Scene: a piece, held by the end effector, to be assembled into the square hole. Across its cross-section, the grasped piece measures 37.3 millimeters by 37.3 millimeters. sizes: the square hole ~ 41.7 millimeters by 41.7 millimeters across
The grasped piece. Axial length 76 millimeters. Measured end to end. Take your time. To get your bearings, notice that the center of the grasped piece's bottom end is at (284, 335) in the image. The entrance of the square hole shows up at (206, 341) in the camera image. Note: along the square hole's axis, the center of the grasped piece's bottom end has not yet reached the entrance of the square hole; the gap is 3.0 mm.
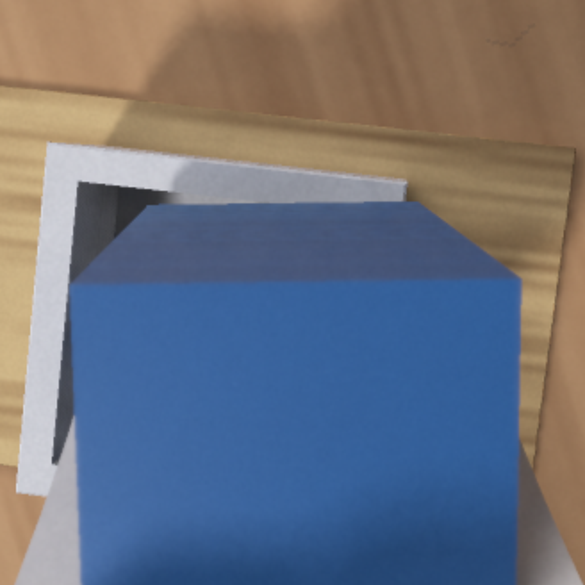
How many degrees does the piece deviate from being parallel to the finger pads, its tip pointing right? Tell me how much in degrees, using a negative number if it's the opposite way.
0

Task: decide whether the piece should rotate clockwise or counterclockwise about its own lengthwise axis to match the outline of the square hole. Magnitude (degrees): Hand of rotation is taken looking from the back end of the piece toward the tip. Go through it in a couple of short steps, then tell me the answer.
Across its tip, its midline runs from (151, 337) to (416, 333)
Matched to the square hole, that would run from (152, 321) to (415, 349)
So it's rolled about 7° counterclockwise
Final answer: Clockwise, 7°

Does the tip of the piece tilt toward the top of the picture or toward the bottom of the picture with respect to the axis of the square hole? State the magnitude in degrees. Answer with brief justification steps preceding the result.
Tip at (284, 335)
50 mm back along its center line: (291, 423)
If it were straight, that would be at (245, 396)
The difference has a component of 26.6 px toward the bottom of the picture
At about 9.51 px/mm, that's 26.6 / 9.51 = 2.8 mm
Its back end leans asin(2.8 / 50) = 3° that way, so its tip points toward the top of the picture
Final answer: Up, 3°

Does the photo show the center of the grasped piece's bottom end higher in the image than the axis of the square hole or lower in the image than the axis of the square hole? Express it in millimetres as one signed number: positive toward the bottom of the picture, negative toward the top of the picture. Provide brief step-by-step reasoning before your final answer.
Tip at (284, 335), square hole at (206, 341)
Gap along the axis ≈ 3.0 mm
Pushed straight in, it lands at (286, 332)
Its miss has a component of 10.1 px toward the top of the picture
Scale that way ≈ 6.92 px/mm
Offset = 10.1 / 6.92 = 1.5 mm
Final answer: -1.5

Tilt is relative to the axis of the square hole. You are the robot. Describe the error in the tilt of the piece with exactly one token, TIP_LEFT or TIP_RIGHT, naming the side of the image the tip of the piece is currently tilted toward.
TIP_LEFT

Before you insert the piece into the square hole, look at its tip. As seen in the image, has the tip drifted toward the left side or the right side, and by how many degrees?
The left side, 6 degrees

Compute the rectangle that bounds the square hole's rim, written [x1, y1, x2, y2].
[51, 181, 367, 501]

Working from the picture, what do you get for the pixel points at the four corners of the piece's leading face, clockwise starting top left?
(148, 204), (417, 201), (416, 461), (155, 465)

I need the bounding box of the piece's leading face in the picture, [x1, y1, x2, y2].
[148, 201, 417, 465]

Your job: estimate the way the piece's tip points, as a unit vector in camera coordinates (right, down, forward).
[-0.01, -0.16, 0.99]

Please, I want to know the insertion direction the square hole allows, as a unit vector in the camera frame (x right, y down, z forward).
[0.09, -0.10, 0.99]

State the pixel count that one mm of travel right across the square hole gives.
6.9

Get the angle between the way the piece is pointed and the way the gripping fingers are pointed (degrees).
29°
